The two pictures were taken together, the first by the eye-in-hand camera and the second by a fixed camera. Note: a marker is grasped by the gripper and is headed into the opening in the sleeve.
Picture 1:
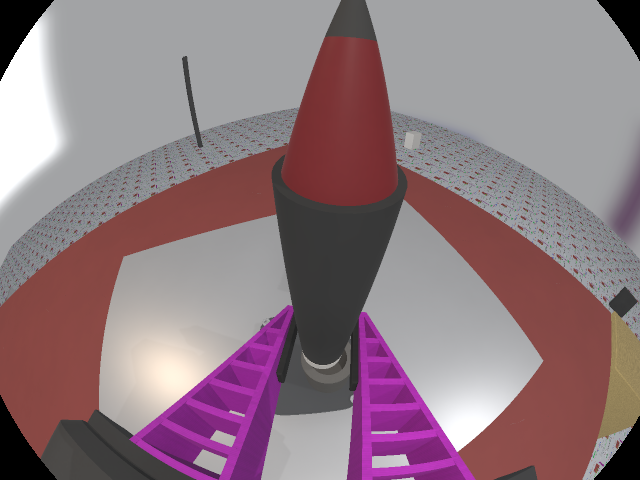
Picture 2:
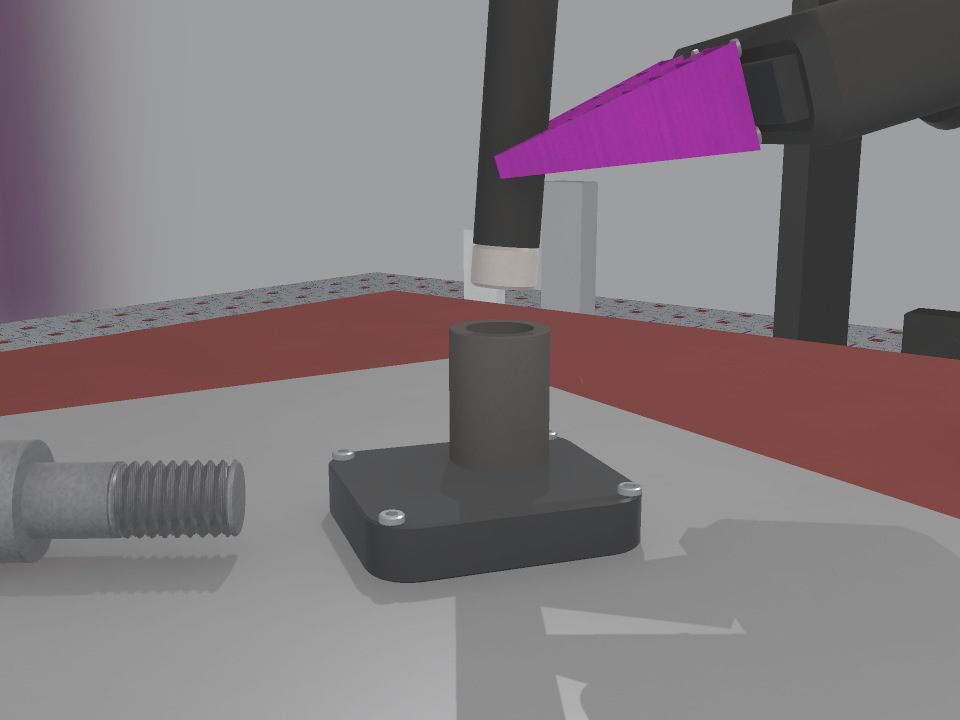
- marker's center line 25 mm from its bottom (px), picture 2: (509, 196)
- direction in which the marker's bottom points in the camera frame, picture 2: [-0.07, 0.99, 0.16]
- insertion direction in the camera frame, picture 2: [0.00, 0.98, 0.21]
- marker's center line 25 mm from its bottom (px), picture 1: (323, 335)
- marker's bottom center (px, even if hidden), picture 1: (322, 350)
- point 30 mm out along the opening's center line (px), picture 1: (329, 337)
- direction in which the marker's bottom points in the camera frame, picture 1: [-0.04, 0.68, 0.73]

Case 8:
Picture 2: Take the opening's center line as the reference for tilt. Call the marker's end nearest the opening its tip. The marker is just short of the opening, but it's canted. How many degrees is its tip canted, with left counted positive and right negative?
+4°

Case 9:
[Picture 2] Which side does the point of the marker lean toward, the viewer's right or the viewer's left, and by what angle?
The viewer's left, 4°
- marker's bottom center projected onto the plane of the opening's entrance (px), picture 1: (322, 357)

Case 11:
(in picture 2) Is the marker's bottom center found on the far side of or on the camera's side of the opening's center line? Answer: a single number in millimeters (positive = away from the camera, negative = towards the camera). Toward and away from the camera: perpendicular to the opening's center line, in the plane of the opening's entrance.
-2.9

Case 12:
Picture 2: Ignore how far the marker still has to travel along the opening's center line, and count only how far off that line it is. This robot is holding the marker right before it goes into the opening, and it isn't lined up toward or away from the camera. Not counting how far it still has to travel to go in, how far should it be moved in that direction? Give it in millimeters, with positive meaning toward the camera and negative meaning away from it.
-2.9 mm
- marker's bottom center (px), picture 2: (503, 286)

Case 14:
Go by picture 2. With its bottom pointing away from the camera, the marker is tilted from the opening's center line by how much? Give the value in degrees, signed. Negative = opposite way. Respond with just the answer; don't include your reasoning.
-3

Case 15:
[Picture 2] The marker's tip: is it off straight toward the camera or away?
Toward, by 3°.
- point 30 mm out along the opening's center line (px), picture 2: (500, 221)
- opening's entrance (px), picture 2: (499, 327)
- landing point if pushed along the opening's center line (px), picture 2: (502, 329)
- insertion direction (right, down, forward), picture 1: [0.00, 0.73, 0.68]
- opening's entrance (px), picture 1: (328, 357)

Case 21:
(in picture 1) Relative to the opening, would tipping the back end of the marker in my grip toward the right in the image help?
No

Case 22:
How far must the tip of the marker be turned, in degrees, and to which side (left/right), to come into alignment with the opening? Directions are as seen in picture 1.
2 degrees, right
